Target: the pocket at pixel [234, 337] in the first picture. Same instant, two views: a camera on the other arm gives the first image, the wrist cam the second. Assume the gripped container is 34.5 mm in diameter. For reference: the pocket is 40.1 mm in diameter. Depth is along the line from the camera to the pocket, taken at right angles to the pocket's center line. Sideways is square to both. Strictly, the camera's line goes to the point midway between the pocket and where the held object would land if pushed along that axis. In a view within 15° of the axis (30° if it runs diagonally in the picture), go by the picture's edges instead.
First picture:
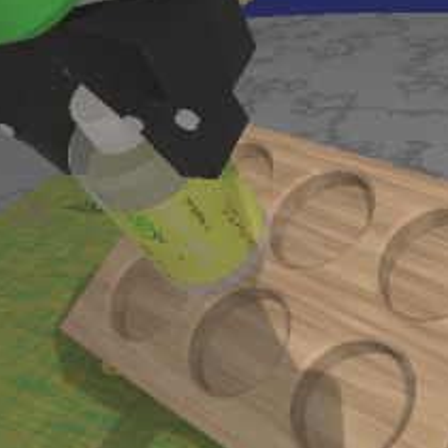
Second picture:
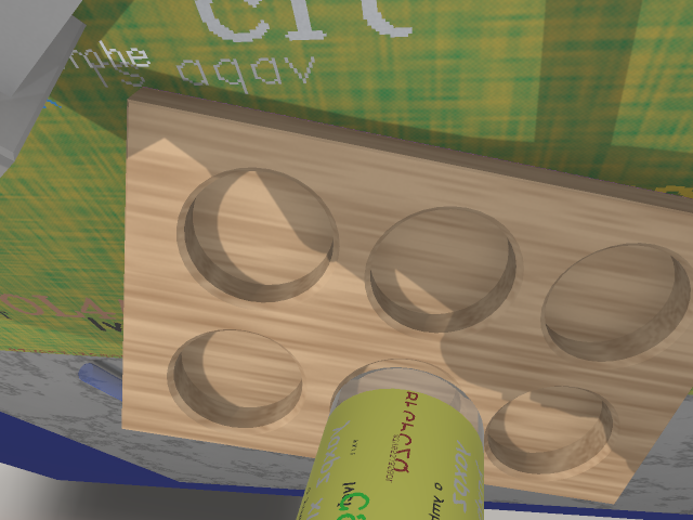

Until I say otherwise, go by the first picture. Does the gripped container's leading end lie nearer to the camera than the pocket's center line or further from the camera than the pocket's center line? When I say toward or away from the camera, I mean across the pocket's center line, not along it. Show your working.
The first picture: leading end at [217, 245], pocket at [234, 337]
The second picture: leading end at [406, 419], pocket at [443, 278]
Let g be the gap along the axis, d the offset away from the first picture's camera, and s the offset downward in the first picture
s ≈ -17.8 mm
In the first picture it looks 21.2 mm out along the axis: 0.68 g + 0.73 d + 0.04 s = 21.2
In the second picture it looks -15.7 mm across the axis (right is positive): 0.79 d + 0.62 s = -15.7
Solving: g = 38.6 mm, d = -5.9 mm
So: nearer
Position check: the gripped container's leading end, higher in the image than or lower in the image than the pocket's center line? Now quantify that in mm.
higher, 17.8 mm
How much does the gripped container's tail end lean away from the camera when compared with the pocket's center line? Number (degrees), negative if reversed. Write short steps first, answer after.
If it were straight, the gripped container would be seen about 49° from end-on
It's seen about 39° from end-on
Its tail end leans 49 - 39 = 10° nearer to the camera, so its leading end points further from the camera
So: -10
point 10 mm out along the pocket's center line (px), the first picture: [218, 324]
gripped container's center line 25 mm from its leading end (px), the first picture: [181, 199]
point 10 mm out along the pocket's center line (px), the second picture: [448, 298]
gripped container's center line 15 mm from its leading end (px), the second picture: [398, 473]
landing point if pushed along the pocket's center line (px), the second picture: [396, 320]
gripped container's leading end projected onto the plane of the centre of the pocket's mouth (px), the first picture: [279, 306]
